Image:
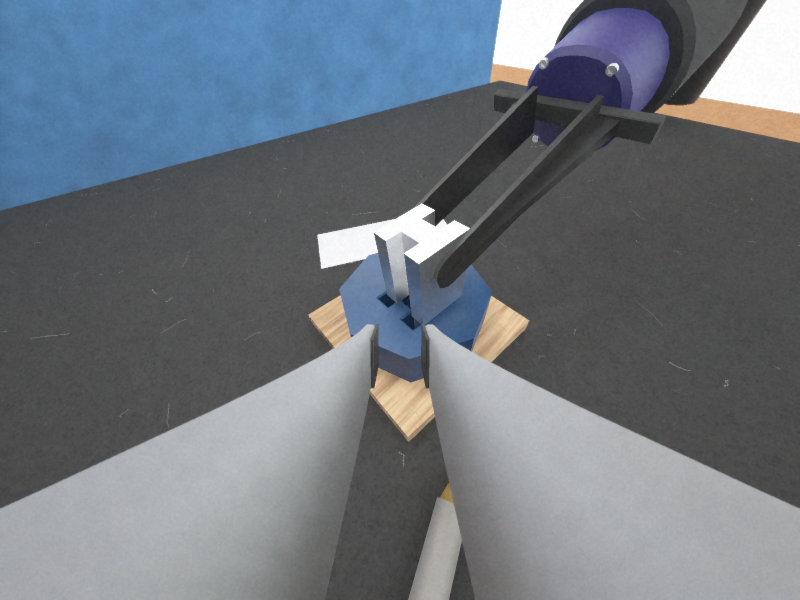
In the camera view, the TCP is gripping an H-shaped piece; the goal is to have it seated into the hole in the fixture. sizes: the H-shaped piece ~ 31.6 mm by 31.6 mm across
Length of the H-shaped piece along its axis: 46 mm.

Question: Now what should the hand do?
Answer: Tilt the H-shaped piece's upper end 3° right, pivoting on its bottom. Move the H-shaped piece 6 mm left and 1 mm away from the camera. Then guide it straight in.
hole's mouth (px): (414, 298)
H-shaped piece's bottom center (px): (424, 294)
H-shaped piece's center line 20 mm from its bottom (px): (422, 270)
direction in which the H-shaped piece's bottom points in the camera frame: [0.11, 0.63, 0.77]
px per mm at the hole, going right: 1.6
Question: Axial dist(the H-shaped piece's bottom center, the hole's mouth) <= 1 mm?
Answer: no
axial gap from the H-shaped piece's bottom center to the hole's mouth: 4 mm
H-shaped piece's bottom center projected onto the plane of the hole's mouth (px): (424, 299)
